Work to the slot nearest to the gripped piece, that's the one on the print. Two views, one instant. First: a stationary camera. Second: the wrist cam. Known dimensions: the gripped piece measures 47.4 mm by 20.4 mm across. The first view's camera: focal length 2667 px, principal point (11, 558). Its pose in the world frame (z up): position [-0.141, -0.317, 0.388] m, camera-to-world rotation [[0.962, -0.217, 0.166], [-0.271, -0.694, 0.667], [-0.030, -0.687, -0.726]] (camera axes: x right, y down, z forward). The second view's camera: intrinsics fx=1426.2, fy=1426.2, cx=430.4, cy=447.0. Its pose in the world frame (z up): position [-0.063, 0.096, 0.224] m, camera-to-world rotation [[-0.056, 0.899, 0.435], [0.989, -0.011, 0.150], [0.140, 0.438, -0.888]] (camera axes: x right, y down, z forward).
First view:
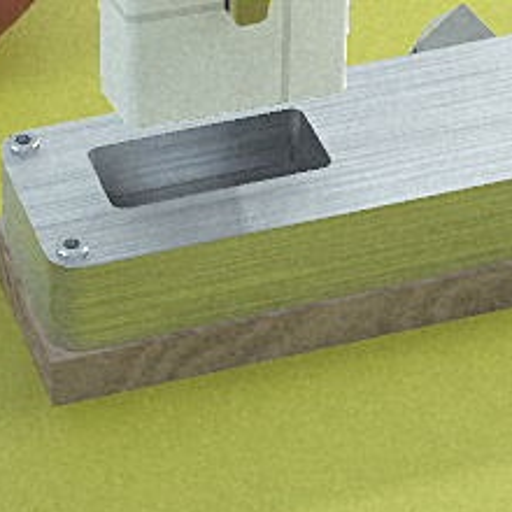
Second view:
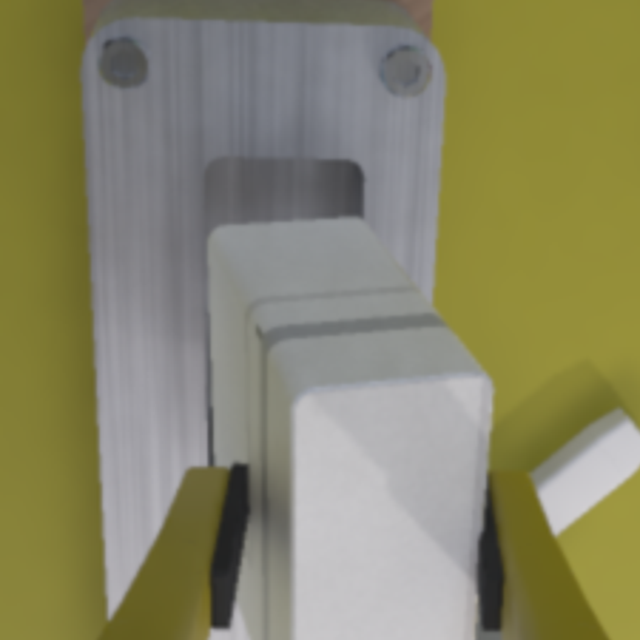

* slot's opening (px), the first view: (208, 157)
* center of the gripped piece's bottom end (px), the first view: (222, 90)
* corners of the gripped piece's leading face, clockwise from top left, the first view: (98, 88), (311, 52), (348, 93), (129, 131)
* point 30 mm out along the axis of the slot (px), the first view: (212, 40)
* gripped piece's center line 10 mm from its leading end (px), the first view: (223, 46)
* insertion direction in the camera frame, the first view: [0.03, 0.69, 0.73]
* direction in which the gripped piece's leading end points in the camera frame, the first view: [0.04, 0.80, 0.59]
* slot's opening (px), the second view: (283, 328)
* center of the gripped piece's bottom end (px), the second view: (289, 392)
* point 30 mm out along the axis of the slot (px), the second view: (294, 417)
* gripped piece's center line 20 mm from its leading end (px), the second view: (326, 465)
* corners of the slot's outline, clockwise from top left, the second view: (203, 156), (365, 159), (353, 480), (207, 482)
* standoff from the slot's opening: 16.7 mm
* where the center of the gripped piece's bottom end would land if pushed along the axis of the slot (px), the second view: (283, 345)
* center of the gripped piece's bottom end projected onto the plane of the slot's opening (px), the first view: (220, 155)
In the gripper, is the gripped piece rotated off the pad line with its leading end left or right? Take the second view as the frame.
left
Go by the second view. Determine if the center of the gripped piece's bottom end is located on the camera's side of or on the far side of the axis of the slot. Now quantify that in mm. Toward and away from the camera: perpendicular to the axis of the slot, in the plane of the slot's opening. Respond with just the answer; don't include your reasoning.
2.6 mm to the far side
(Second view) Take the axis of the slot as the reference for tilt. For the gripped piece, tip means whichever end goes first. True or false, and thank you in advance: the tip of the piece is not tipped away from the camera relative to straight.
True
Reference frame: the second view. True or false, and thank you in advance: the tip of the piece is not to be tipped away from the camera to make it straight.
False
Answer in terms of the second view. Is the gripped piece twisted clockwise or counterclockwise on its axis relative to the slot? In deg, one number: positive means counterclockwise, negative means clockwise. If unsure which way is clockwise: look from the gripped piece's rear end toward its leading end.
1
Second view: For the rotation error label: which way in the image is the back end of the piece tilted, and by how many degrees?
Right, 9°
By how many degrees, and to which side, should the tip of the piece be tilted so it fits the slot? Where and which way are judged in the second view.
9° to the right
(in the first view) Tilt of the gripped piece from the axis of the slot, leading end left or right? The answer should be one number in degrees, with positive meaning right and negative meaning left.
1
